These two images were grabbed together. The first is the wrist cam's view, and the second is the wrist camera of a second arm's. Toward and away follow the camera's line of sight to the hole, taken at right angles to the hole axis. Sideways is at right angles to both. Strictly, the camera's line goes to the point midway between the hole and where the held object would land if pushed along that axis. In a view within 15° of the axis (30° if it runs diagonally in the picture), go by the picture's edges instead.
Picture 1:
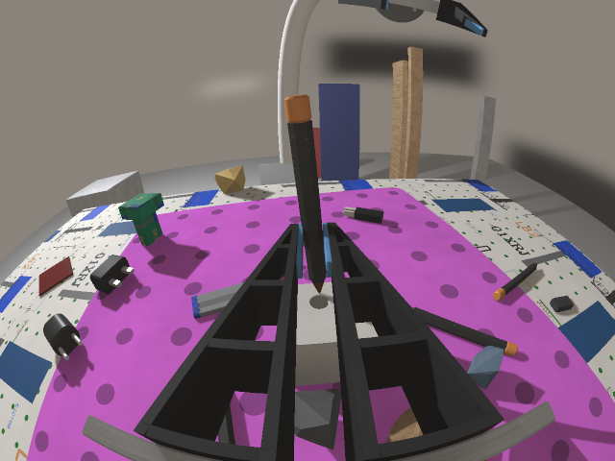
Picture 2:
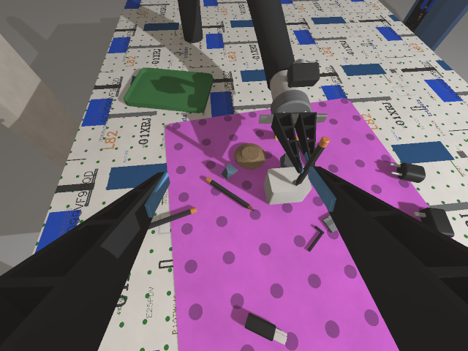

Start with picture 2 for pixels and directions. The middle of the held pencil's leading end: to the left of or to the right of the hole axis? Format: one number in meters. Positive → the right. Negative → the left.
0.0037
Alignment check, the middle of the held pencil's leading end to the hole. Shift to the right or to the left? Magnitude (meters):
Left, 0.0037 m
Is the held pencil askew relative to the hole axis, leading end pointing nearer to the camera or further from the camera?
Nearer
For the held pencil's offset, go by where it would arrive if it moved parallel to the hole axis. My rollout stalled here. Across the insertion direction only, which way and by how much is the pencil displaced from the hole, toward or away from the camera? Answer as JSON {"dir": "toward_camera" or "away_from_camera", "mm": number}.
{"dir": "toward_camera", "mm": 5.4}
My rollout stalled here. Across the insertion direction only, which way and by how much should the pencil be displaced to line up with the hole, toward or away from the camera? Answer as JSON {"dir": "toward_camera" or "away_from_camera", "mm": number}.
{"dir": "away_from_camera", "mm": 5.4}
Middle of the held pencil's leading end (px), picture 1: [319, 293]
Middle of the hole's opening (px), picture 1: [319, 301]
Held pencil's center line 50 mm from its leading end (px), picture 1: [310, 216]
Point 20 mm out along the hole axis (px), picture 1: [319, 273]
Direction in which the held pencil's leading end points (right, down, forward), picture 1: [0.11, 0.83, 0.55]
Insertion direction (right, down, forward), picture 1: [0.04, 0.87, 0.50]
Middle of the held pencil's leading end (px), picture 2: [296, 185]
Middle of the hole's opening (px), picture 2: [295, 182]
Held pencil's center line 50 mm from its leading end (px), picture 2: [308, 166]
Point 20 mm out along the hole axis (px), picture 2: [299, 175]
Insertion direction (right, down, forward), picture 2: [-0.01, 0.50, 0.86]
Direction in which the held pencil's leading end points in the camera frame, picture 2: [-0.07, 0.56, 0.83]
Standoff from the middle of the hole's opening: 0.0002 m
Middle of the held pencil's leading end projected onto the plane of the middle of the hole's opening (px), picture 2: [296, 185]
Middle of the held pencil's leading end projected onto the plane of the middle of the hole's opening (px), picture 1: [319, 293]
